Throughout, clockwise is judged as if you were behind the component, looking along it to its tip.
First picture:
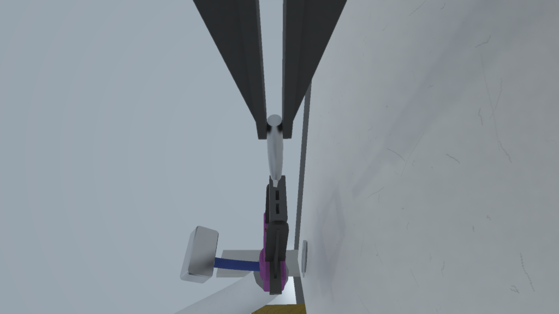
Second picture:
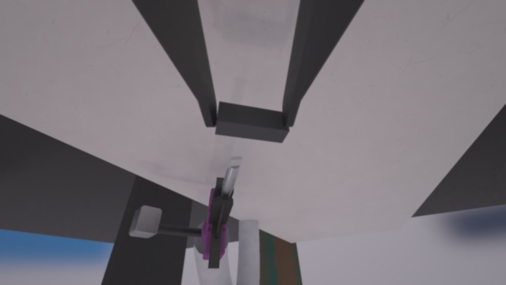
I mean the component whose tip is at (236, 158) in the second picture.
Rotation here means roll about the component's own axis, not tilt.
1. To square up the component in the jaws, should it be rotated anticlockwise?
yes

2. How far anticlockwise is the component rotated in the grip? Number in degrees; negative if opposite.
-12.0
